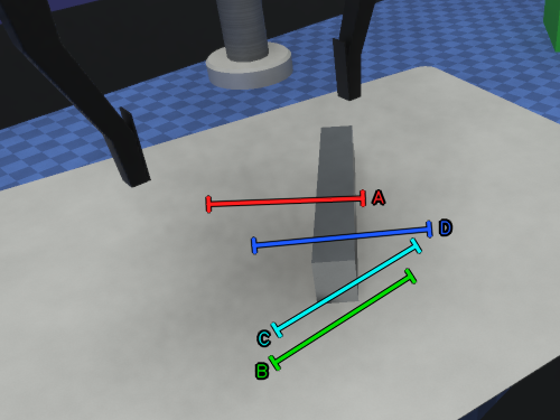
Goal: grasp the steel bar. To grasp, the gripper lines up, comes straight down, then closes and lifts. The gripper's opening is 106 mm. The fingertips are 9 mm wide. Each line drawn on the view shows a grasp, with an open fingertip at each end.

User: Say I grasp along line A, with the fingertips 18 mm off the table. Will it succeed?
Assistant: Yes.
